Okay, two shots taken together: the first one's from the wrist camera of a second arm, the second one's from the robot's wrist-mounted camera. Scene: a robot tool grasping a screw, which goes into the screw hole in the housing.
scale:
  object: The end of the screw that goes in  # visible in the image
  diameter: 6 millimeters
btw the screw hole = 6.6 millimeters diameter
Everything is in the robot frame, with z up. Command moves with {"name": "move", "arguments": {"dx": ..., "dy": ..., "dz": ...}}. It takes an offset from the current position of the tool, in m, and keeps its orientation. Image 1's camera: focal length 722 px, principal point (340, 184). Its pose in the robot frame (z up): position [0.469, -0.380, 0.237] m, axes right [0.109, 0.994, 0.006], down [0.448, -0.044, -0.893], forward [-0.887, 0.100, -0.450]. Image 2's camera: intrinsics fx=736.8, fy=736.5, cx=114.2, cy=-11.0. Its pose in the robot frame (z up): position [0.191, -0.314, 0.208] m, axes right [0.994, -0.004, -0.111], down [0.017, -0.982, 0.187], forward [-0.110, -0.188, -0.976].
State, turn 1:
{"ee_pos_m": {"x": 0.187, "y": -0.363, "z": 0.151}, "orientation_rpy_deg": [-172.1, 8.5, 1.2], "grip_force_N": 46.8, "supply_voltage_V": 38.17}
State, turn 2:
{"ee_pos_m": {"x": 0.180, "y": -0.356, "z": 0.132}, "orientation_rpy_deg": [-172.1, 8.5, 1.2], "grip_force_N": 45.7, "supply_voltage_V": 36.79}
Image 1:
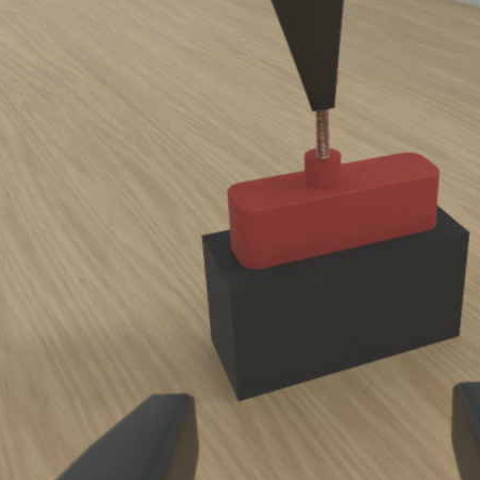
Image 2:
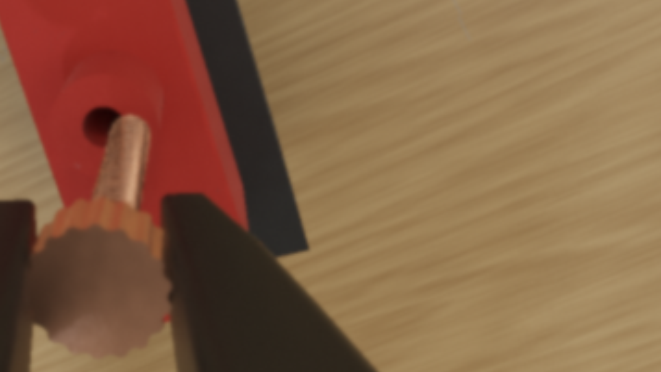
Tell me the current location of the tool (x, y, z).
{"x": 0.180, "y": -0.356, "z": 0.132}
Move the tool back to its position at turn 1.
{"name": "move", "arguments": {"dx": 0.007, "dy": -0.007, "dz": 0.019}}
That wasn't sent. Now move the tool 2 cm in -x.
{"name": "move", "arguments": {"dx": -0.020, "dy": 0.000, "dz": 0.000}}
